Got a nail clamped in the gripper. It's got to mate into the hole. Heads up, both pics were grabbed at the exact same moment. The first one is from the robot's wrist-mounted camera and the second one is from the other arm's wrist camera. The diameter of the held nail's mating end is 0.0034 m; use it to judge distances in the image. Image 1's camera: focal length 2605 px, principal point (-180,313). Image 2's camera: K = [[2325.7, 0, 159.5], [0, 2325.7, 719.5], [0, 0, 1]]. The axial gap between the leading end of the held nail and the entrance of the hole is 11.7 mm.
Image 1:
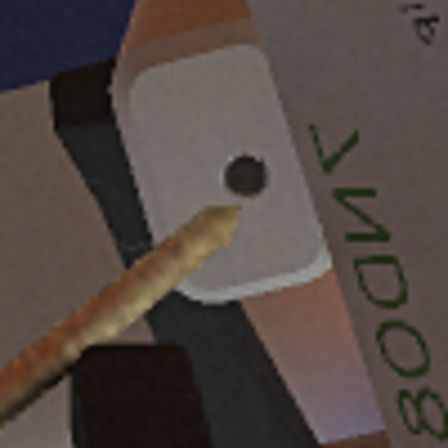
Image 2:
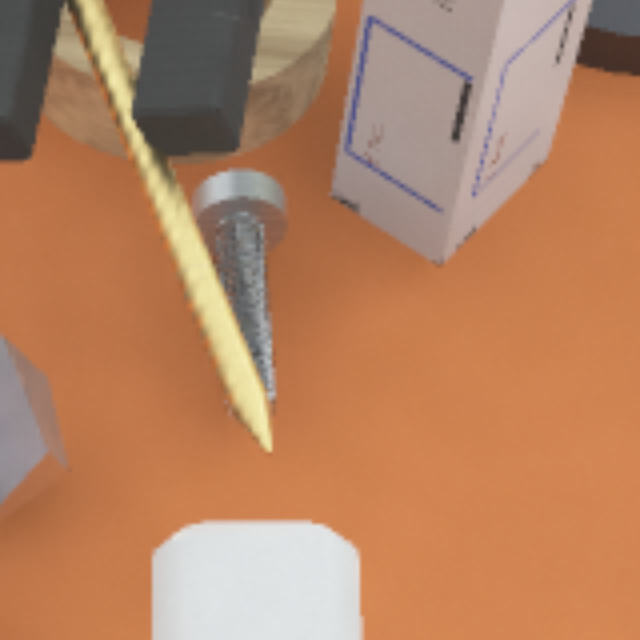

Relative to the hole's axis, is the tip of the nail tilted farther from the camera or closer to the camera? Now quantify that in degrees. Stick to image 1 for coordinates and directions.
2° closer
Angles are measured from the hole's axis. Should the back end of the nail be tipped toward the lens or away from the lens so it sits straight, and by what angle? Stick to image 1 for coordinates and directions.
Toward the lens, 2°
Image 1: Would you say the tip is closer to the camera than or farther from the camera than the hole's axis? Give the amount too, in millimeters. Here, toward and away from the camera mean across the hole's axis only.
1.2 mm closer
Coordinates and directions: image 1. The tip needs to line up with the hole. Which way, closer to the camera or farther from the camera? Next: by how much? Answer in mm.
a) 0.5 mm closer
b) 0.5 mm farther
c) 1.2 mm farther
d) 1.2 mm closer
c
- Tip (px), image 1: (238,207)
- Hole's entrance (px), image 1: (245,176)
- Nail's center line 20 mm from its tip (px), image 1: (141,286)
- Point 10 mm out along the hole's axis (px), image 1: (240,215)
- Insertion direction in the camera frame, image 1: [0.19, -0.37, 0.91]
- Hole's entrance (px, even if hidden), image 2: (269,573)
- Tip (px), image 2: (269,452)
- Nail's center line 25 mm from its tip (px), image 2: (176,226)
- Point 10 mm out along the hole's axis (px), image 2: (267,463)
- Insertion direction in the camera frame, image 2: [0.00, 0.93, -0.36]
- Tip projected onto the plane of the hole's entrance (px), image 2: (272,579)
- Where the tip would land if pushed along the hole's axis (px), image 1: (244,162)
